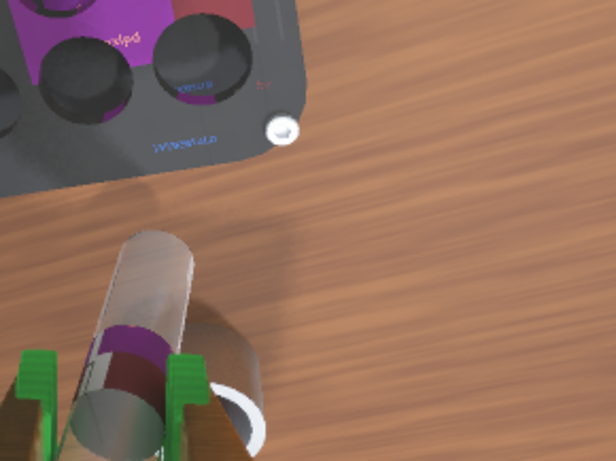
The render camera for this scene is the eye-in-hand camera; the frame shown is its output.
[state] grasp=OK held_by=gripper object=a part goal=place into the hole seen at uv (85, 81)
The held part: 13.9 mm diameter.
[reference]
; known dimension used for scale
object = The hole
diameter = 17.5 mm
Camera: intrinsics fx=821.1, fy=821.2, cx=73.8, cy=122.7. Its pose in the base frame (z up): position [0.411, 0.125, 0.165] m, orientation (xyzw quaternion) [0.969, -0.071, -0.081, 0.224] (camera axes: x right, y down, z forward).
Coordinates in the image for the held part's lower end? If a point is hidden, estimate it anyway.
(157, 258)
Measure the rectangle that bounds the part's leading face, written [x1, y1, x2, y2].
[124, 230, 190, 285]
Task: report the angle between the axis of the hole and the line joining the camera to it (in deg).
25
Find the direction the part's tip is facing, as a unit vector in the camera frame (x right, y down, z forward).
[0.23, -0.43, 0.87]
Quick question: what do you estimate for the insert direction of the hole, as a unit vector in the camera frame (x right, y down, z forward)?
[0.13, -0.45, 0.89]
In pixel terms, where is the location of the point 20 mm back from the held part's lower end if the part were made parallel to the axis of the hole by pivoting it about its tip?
(152, 330)
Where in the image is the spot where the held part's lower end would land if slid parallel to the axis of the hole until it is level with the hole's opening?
(158, 231)
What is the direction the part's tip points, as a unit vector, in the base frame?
[0.10, -0.02, -0.99]
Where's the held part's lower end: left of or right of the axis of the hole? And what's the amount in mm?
17.8 mm right
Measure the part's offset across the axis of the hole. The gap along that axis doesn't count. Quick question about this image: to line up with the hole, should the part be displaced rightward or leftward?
It should be displaced leftward.
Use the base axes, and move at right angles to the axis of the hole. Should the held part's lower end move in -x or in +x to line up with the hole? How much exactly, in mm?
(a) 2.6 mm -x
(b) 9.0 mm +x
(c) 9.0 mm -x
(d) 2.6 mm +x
c
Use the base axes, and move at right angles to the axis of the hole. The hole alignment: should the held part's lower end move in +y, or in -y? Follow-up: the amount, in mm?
33.3 mm +y
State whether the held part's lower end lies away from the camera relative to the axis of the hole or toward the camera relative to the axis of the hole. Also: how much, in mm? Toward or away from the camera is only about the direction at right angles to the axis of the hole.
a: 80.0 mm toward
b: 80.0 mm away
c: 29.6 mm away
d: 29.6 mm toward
c
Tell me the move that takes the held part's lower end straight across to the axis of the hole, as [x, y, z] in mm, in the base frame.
[-9.0, 33.3, 0.0]
